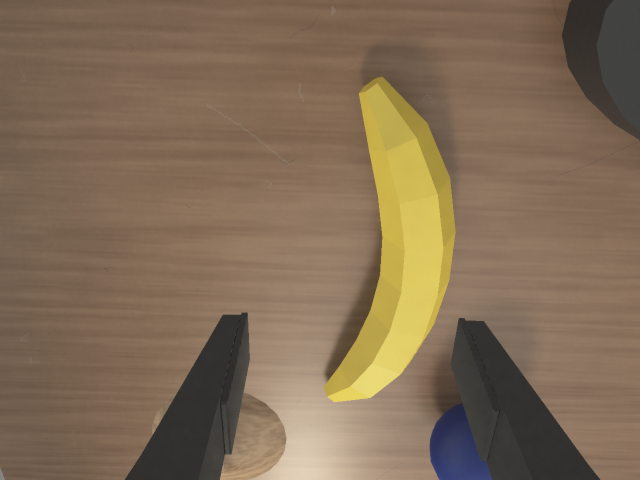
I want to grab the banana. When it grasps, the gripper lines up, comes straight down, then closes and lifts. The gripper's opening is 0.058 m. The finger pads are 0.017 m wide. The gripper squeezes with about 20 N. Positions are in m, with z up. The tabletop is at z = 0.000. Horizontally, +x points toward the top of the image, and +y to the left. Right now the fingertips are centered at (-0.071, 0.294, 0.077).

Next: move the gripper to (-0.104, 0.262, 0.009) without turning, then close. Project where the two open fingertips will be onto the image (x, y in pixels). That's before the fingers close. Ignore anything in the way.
(350, 297) and (486, 300)

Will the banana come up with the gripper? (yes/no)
yes

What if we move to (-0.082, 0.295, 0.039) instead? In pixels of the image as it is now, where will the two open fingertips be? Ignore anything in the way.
(261, 294) and (424, 298)

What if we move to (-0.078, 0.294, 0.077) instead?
(250, 353) and (451, 358)

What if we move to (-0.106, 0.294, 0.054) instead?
(263, 374) and (428, 378)

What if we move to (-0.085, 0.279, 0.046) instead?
(306, 313) and (473, 317)

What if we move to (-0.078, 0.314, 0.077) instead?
(182, 353) and (383, 358)

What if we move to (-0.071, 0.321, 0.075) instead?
(157, 332) and (360, 337)

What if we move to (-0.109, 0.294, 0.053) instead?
(264, 378) and (427, 382)
